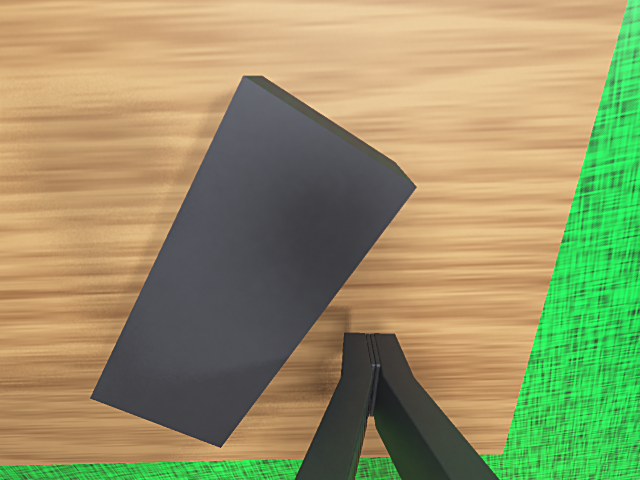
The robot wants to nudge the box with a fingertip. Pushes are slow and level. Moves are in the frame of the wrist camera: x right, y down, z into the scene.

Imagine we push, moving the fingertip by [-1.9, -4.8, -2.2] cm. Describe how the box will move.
It slides, and turns counterclockwise by about 25° (seen from above).

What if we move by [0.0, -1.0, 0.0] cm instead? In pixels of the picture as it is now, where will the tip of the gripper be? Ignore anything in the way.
[367, 331]

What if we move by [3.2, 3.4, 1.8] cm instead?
[437, 425]

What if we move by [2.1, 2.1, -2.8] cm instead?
[454, 462]

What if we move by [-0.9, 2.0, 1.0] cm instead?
[341, 399]

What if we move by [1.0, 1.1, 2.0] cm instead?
[384, 368]

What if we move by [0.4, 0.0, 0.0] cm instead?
[377, 358]
